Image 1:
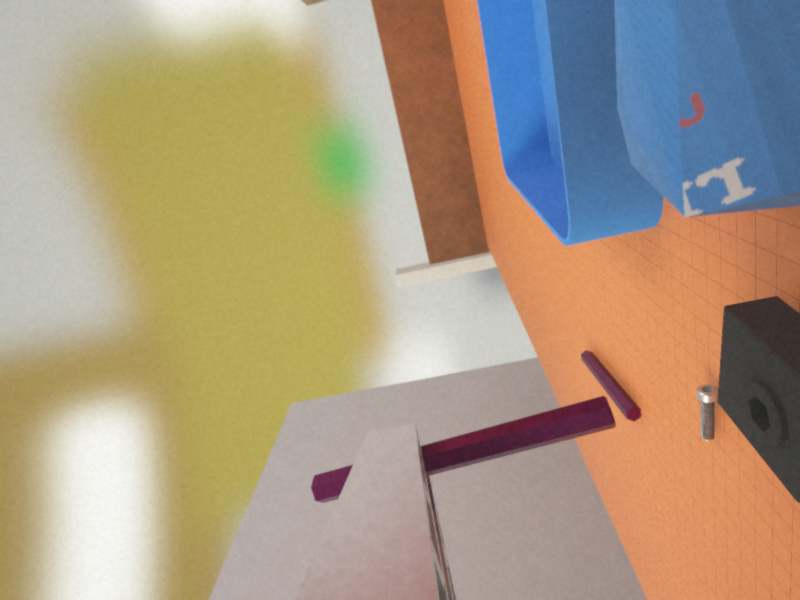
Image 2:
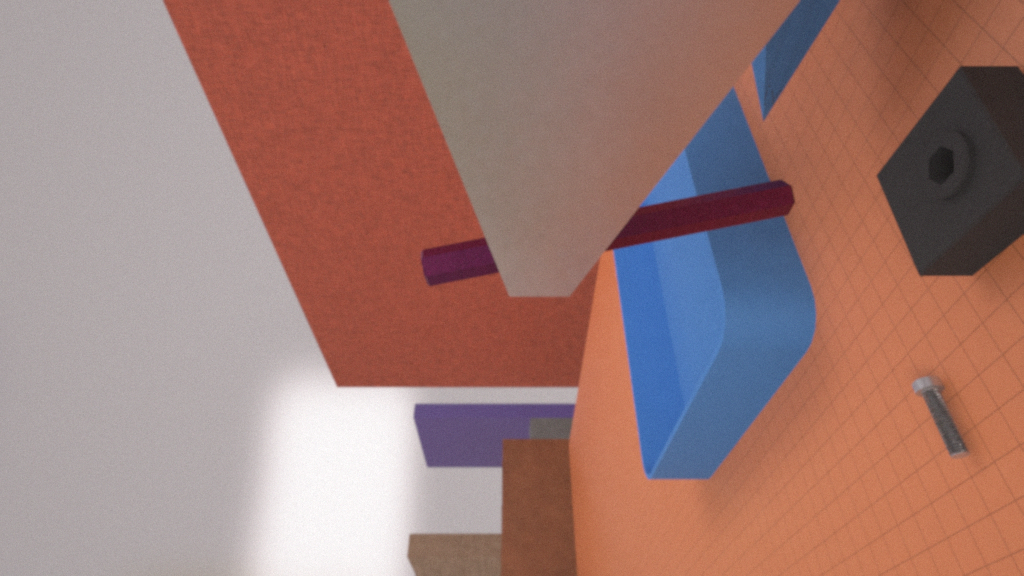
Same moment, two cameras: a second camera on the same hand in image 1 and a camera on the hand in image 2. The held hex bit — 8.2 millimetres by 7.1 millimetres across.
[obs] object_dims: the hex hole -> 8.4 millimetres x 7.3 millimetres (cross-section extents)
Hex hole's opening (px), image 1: (759, 413)
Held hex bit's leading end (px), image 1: (611, 411)
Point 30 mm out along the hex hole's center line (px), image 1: (620, 436)
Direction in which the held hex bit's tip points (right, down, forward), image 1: [0.91, -0.32, -0.26]
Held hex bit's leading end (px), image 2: (786, 196)
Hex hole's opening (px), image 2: (940, 165)
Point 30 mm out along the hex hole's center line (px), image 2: (798, 165)
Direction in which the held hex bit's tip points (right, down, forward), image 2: [0.98, -0.20, 0.04]
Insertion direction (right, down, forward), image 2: [1.00, 0.00, 0.00]
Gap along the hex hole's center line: 2.90 cm
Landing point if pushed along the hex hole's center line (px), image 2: (916, 196)
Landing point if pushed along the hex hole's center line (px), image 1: (735, 389)

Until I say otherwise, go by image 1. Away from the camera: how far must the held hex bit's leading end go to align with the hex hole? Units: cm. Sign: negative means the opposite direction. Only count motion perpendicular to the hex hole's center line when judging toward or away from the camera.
-0.70

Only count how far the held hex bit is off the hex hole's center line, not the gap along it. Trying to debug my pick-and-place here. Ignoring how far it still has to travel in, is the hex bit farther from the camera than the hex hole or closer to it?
Farther

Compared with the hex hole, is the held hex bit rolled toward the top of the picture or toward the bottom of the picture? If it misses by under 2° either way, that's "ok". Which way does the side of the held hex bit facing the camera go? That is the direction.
ok

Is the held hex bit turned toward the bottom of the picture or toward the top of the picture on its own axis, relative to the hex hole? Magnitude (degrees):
0°

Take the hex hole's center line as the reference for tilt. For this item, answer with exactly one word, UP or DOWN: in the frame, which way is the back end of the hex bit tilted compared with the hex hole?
DOWN

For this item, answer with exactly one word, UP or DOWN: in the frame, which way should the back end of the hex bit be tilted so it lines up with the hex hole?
UP

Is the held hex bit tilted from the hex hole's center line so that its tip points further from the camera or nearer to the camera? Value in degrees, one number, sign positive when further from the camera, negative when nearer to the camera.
-10

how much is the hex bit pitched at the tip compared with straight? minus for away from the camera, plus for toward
+10°

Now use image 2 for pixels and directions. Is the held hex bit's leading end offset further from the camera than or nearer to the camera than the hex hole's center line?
Further
